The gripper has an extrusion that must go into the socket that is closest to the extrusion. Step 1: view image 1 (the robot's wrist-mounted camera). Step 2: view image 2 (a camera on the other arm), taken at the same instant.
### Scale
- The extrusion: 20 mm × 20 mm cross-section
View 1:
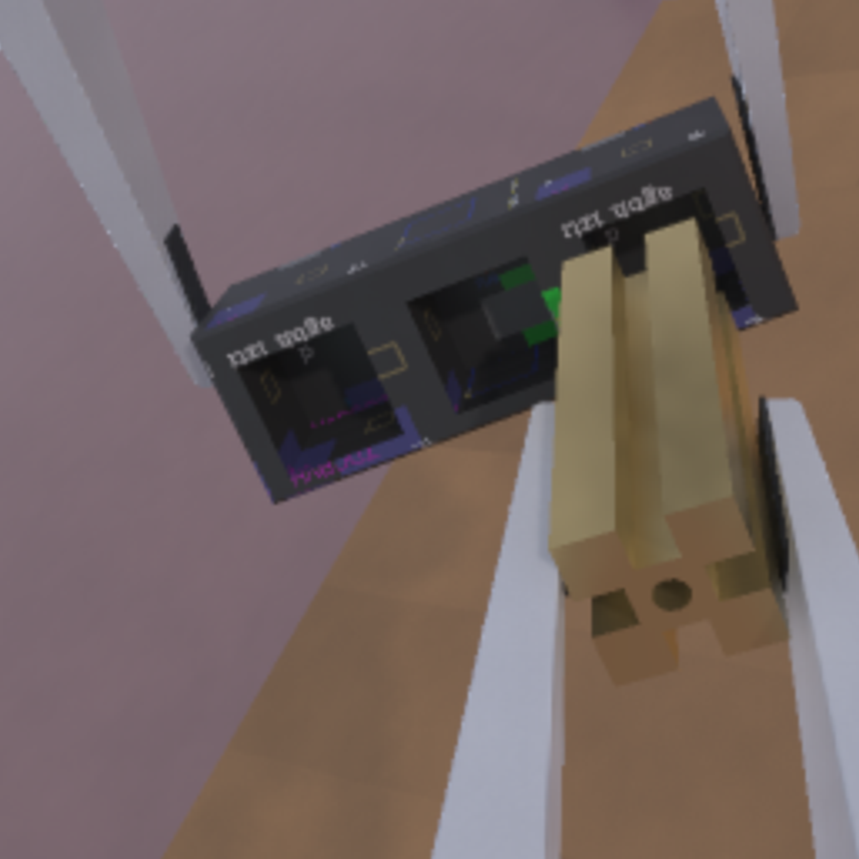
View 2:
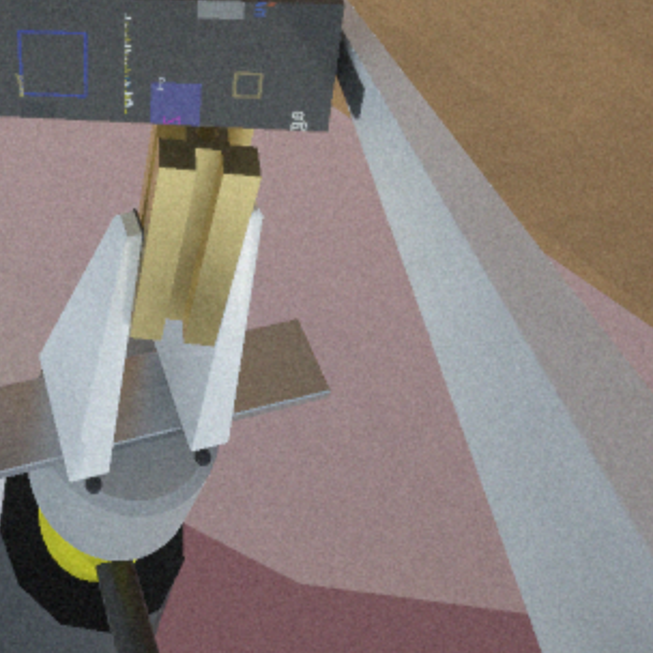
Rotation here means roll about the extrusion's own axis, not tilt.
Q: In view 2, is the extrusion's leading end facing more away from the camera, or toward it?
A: toward
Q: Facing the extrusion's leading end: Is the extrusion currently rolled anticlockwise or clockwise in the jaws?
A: clockwise
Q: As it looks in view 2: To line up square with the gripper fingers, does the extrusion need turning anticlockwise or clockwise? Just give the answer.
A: anticlockwise
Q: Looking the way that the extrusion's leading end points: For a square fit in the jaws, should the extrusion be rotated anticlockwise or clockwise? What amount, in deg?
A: 19° clockwise
